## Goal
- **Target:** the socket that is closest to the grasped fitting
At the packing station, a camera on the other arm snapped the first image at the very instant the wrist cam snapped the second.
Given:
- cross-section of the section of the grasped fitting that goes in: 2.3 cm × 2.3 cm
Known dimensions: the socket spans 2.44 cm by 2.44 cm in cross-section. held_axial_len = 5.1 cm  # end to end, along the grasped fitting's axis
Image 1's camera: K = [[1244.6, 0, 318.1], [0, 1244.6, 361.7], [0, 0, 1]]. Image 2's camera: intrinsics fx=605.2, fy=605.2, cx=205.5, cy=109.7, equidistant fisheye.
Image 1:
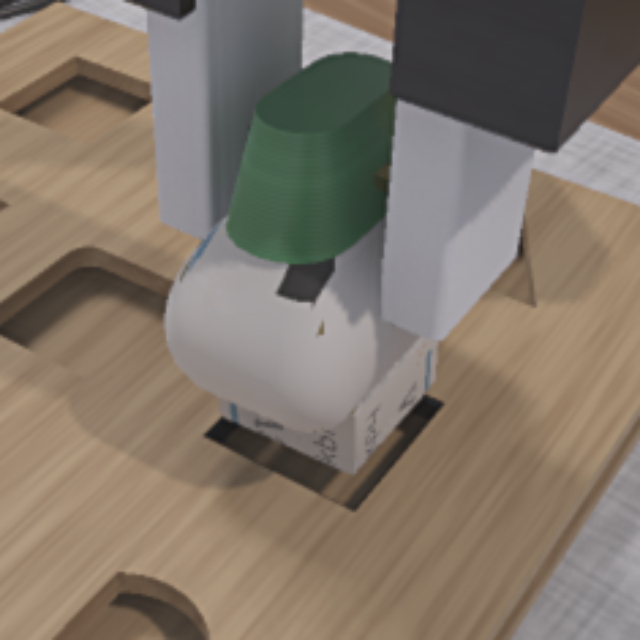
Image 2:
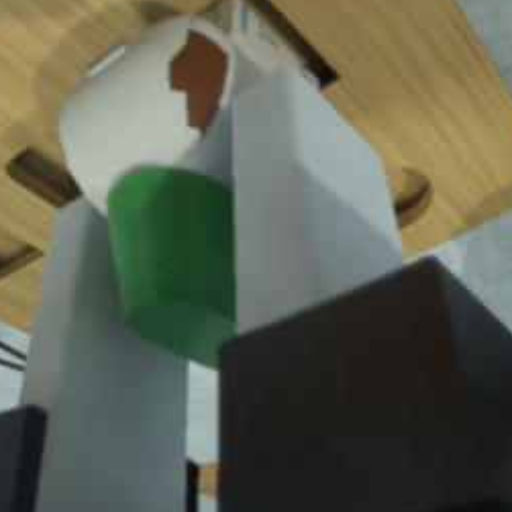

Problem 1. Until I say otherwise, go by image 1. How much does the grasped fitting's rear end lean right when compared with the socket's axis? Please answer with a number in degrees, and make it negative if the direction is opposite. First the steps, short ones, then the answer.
Tip at (328, 402)
50 mm back along its center line: (329, 97)
If it were straight, that would be at (340, 104)
The difference has a component of 11.9 px left
At about 8.24 px/mm, that's 11.9 / 8.24 = 1.4 mm
Its rear end leans asin(1.4 / 50) = 2° that way, so its tip points right
Answer: -2
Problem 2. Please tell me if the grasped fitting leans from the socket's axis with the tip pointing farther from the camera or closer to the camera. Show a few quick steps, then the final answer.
If it were straight, the grasped fitting would be seen about 46° from end-on
It's seen about 48° from end-on
Its rear end leans 48 - 46 = 2° farther from the camera, so its tip points closer to the camera
Answer: Closer
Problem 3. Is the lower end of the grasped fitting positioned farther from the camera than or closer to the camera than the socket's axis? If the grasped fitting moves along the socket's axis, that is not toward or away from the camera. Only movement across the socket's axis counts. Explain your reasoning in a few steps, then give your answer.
Image 1: tip at (328, 402), socket at (326, 419)
Image 2: tip at (226, 68), socket at (240, 70)
Let g be the gap along the axis, d the offset away from image 1's camera, and s the offset to the right in image 1
s ≈ 0.3 mm
In image 1 it looks 2.5 mm out along the axis: 0.71 g + 0.7 d = 2.5
In image 2 it looks -2.5 mm across the axis (right is positive): -0.94 d + 0.35 s = -2.5
Solving: g = 0.8 mm, d = 2.8 mm
Answer: Farther
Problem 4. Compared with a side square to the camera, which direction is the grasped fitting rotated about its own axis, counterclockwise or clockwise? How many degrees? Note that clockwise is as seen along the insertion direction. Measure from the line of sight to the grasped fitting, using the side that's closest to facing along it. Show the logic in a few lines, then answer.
Across its tip, its midline runs from (268, 376) to (392, 429)
Square to the camera, that would run from (255, 402) to (402, 402)
So it's rolled about 32° clockwise
Answer: 32° clockwise
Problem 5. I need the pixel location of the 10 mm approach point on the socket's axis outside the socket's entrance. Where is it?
(328, 368)
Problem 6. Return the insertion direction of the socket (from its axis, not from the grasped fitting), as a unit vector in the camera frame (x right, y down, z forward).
[-0.02, 0.74, 0.67]
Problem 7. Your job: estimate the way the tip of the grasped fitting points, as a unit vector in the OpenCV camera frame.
[0.00, 0.76, 0.65]
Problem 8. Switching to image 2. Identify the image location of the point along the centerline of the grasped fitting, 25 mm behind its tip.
(218, 177)
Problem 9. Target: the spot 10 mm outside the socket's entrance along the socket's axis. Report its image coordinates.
(241, 108)
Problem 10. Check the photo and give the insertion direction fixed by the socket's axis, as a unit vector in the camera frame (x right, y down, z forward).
[0.03, -0.67, 0.74]
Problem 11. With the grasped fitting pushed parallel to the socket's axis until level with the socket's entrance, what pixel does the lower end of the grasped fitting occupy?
(226, 65)
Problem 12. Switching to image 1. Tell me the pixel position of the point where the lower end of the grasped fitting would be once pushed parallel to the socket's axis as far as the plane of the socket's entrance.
(328, 406)
